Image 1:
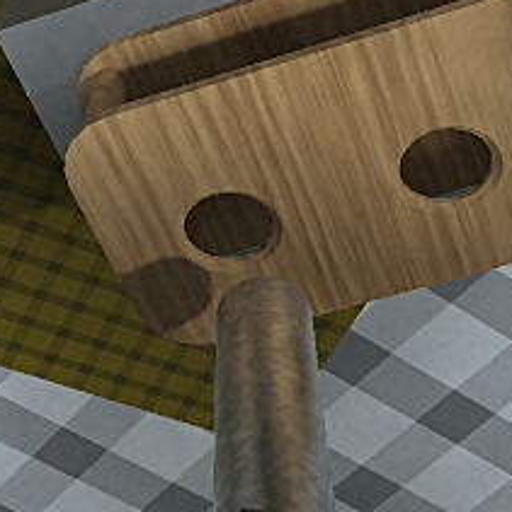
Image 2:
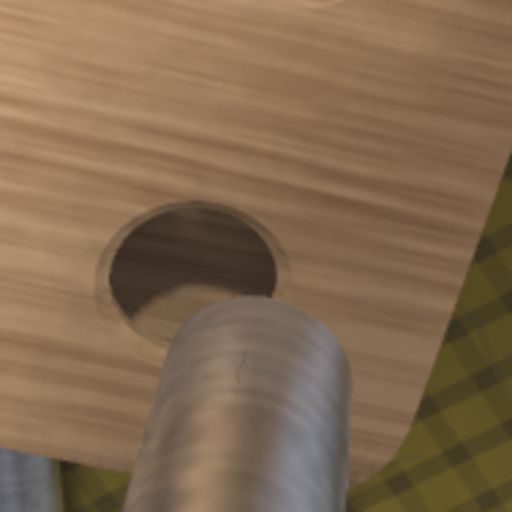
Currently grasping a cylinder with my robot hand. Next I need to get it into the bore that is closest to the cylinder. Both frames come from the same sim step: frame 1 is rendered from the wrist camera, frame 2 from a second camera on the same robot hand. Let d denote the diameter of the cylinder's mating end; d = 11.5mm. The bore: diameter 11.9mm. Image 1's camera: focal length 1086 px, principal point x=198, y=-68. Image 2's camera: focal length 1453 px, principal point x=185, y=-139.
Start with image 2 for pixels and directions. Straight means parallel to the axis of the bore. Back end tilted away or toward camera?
toward

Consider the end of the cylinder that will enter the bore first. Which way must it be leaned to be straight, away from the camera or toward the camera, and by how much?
Toward the camera, 5°

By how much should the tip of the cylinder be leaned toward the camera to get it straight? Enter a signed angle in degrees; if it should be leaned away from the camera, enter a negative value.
5°

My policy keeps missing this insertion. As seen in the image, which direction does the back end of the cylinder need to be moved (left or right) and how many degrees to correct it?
Right, 8 degrees

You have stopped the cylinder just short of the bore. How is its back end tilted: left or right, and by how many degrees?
Left, 8°

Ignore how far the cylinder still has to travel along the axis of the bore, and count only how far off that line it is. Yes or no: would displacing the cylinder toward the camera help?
No

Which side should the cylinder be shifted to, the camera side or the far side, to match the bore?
The far side, 2.0 mm.

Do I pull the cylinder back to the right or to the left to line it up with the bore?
left

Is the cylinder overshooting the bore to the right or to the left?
right

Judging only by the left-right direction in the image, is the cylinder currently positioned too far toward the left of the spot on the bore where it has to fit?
No
